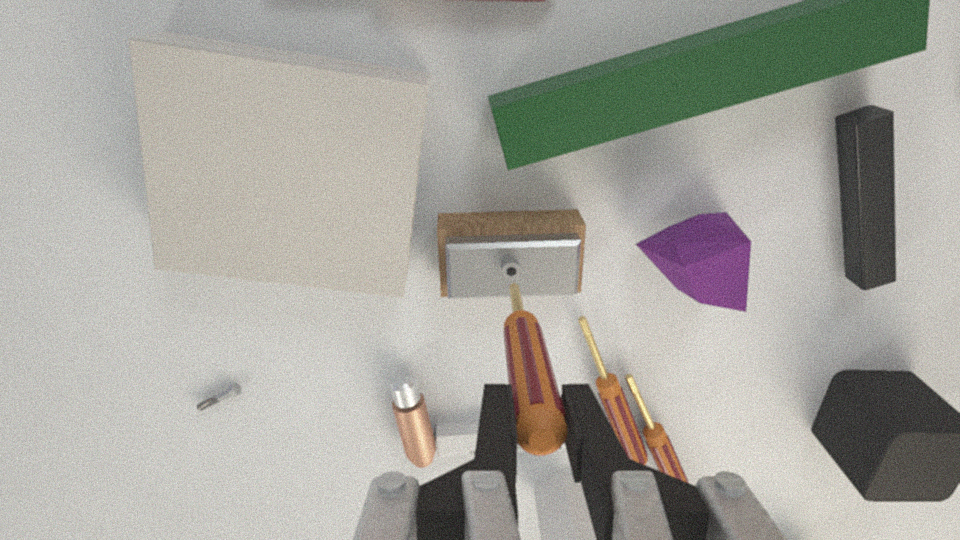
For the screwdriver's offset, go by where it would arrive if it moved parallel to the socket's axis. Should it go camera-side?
Yes.
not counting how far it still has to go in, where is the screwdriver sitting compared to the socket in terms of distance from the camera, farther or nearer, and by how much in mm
farther, 1.1 mm
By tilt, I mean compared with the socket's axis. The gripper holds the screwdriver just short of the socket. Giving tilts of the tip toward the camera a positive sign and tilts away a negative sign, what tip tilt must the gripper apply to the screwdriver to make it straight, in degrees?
+11°
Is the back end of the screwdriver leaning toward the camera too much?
Yes
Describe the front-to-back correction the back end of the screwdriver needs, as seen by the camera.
Leaning away from the camera
